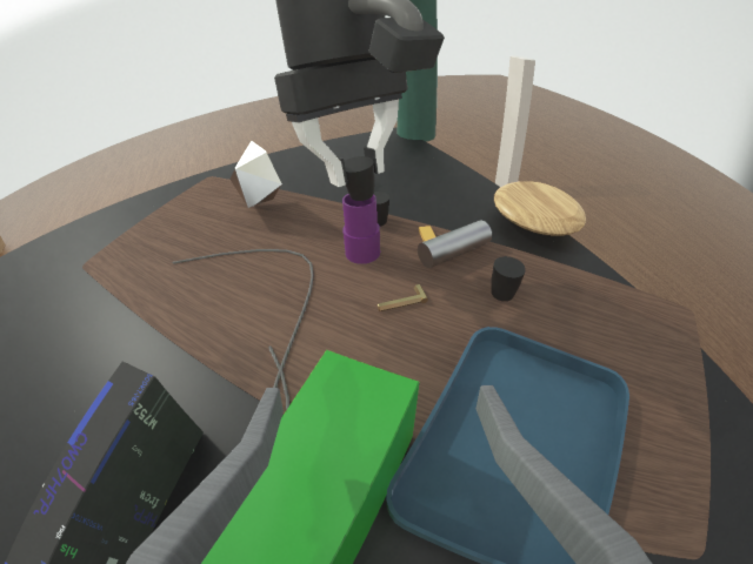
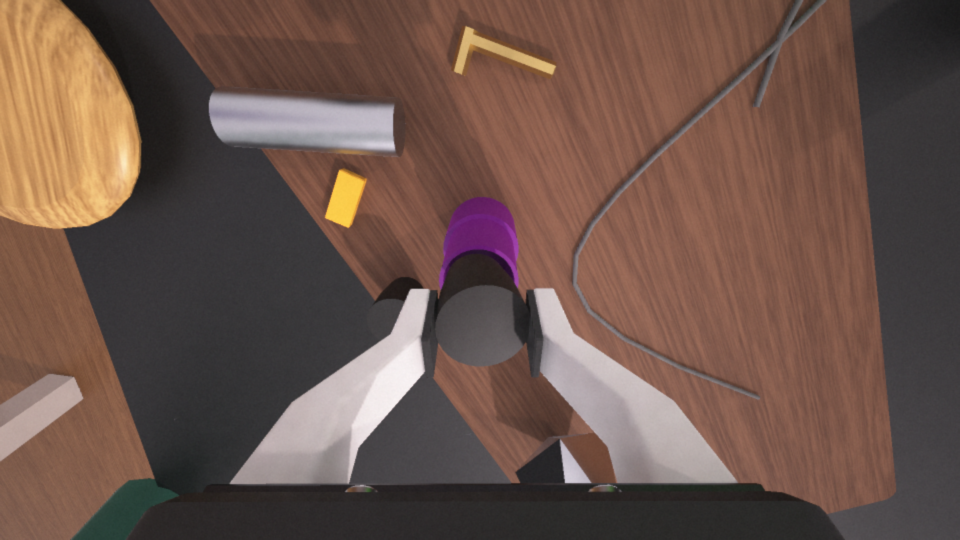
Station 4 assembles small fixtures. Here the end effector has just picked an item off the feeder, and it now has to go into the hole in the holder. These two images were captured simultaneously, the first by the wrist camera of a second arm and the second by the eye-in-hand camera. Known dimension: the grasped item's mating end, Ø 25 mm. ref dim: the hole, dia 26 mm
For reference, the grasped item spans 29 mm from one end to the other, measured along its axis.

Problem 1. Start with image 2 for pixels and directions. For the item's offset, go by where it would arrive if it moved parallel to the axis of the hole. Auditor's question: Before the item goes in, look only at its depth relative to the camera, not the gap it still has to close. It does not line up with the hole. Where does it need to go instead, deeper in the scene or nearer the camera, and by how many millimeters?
Deeper in the scene, 3.5 mm
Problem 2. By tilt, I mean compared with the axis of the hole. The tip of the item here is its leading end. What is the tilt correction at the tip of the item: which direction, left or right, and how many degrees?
Right, 7°
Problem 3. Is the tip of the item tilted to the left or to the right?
The tip is tilted to the left.
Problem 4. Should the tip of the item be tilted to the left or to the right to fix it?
The tip should be tilted to the right.
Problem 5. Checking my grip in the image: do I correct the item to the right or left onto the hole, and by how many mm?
Right, 1.2 mm
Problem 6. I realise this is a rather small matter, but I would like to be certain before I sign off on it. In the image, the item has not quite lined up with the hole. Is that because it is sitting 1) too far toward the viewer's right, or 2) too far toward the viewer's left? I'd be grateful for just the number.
2
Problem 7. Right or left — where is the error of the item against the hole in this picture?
Left
